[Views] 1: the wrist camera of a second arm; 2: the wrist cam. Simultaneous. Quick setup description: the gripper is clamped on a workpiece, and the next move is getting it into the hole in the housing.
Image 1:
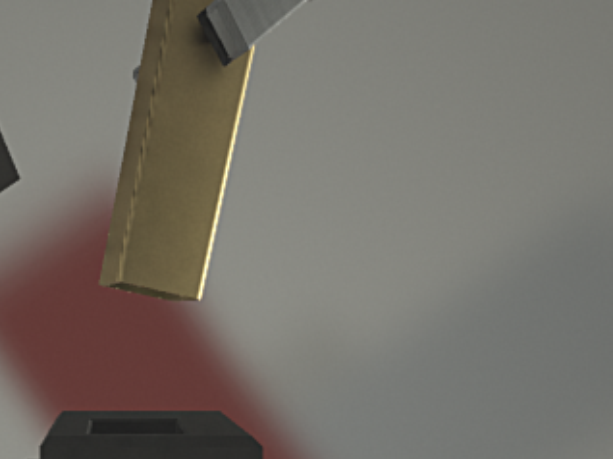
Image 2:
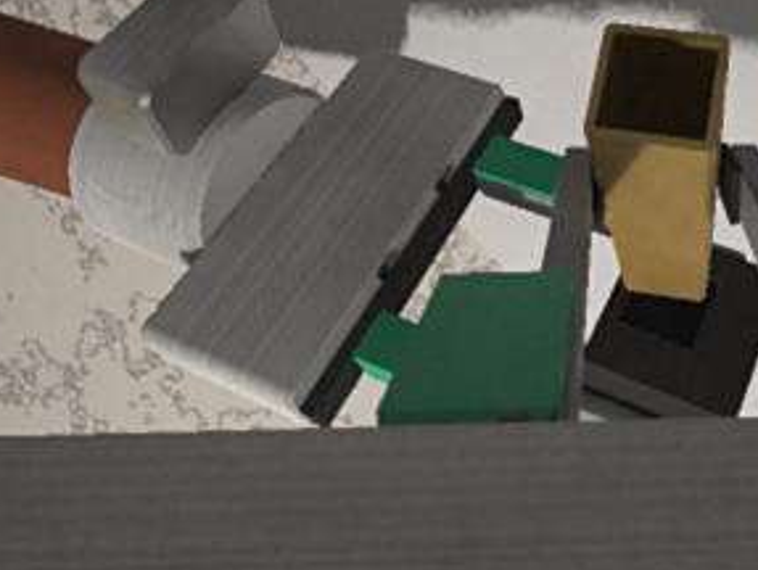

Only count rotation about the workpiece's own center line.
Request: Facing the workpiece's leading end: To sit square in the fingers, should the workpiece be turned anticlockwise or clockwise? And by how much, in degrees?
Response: clockwise, 11 deg
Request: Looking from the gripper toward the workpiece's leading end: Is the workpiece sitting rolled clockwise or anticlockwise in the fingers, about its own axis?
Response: clockwise
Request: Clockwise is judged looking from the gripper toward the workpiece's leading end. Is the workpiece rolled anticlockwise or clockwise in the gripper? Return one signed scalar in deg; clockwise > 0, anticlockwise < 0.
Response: 11
